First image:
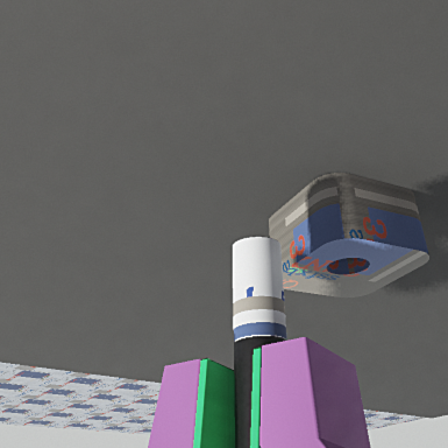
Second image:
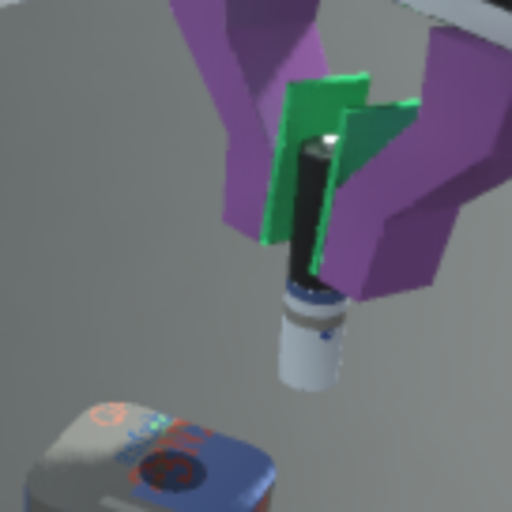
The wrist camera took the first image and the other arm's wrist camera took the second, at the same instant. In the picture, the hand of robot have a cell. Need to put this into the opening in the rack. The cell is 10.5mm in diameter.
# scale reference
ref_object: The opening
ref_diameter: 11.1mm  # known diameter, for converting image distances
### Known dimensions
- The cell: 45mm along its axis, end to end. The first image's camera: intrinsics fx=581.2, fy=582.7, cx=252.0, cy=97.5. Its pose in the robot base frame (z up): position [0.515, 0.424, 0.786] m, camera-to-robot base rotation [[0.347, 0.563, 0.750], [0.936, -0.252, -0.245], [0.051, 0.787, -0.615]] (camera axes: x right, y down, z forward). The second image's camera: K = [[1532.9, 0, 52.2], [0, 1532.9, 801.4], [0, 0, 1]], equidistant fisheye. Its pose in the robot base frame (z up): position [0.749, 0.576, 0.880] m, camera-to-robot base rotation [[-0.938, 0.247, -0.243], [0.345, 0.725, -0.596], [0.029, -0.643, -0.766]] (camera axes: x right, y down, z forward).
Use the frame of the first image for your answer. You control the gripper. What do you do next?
Move the cell 21 mm right and 27 mm away from the camera. Then guide it straight in.
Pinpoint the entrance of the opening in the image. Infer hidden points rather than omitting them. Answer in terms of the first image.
(348, 266)
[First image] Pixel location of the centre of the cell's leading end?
(256, 244)
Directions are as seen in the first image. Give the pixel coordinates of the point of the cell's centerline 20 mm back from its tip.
(260, 342)
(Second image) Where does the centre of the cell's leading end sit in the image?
(307, 376)
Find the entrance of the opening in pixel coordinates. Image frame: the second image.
(172, 471)
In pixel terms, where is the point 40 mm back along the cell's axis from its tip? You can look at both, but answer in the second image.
(330, 169)
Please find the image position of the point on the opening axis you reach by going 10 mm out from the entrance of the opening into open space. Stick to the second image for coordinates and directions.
(177, 421)
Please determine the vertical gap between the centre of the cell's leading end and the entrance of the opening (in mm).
4 mm
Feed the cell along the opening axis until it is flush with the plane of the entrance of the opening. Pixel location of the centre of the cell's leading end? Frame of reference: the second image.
(304, 394)
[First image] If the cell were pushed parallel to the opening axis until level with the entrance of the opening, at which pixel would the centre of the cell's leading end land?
(255, 228)
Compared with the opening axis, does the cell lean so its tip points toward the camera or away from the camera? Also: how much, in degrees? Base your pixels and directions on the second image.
Toward, 1 degree
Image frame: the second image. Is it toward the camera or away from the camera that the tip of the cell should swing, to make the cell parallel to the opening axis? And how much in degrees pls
Away, 1 degree
